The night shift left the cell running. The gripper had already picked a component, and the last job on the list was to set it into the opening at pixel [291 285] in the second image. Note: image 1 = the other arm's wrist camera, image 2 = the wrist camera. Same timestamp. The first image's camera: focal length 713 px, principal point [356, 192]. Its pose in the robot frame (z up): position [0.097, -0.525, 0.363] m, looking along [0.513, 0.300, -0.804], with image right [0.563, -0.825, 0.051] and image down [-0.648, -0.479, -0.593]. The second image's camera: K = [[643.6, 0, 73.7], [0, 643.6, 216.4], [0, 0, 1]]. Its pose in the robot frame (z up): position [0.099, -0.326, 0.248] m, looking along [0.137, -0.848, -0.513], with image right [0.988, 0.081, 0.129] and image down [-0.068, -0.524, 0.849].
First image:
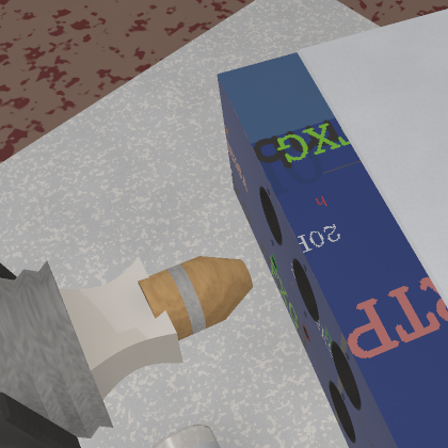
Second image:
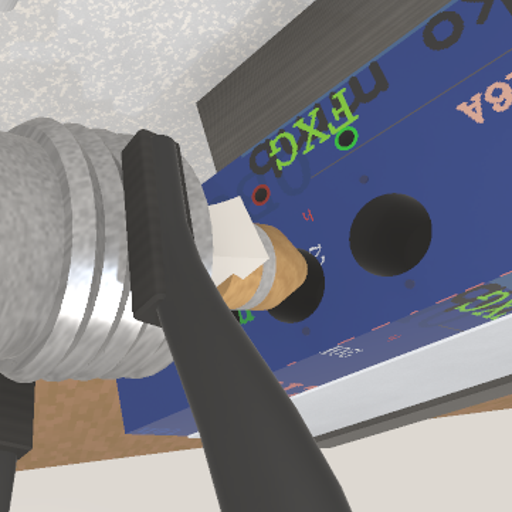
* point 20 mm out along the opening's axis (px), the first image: [237, 315]
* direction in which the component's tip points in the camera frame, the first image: [0.85, -0.34, 0.40]
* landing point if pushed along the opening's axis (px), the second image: [327, 279]
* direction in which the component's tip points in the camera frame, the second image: [0.85, 0.10, 0.52]
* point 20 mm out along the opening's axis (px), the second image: [237, 272]
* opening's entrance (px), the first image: [305, 290]
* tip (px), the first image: [245, 273]
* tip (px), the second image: [291, 269]
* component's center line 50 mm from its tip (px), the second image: [110, 254]

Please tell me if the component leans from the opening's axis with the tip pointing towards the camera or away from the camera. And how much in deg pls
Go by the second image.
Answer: towards, 2.0°

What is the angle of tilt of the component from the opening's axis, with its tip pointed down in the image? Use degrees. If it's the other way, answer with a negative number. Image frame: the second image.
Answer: -6.8
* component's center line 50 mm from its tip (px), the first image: [62, 351]

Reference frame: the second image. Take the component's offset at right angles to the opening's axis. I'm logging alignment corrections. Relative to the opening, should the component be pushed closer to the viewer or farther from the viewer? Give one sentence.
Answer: It should be pushed farther from the viewer.

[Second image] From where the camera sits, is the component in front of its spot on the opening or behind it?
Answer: in front
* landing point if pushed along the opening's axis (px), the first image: [292, 257]

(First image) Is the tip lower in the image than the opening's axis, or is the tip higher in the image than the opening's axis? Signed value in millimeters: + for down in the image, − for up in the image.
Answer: -10.0
